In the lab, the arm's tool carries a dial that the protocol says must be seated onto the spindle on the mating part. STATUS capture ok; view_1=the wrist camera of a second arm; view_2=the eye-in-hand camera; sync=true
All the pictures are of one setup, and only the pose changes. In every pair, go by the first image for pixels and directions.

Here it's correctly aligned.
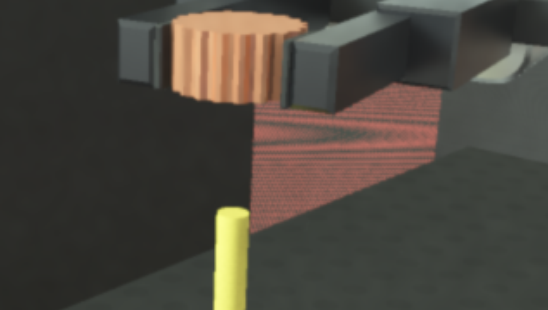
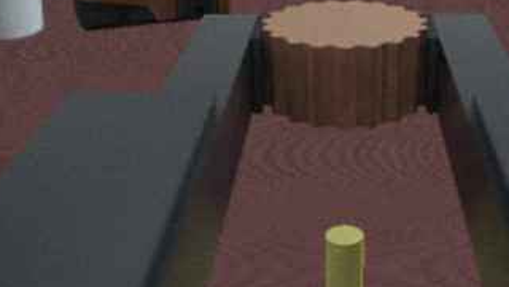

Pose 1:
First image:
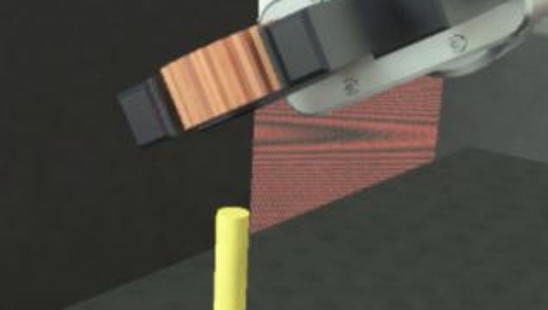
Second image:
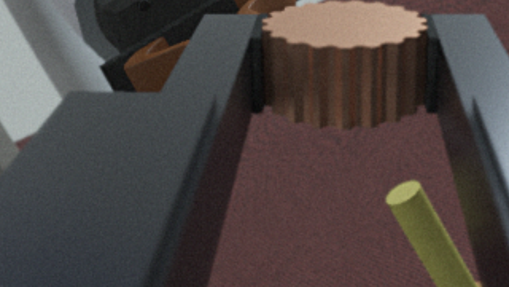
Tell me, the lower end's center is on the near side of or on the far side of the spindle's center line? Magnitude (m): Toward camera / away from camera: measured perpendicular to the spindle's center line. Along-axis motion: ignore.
0.0037 m to the far side
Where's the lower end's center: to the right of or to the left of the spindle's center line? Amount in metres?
0.0016 m right
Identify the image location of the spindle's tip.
[233, 212]
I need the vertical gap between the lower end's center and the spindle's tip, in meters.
0.0234
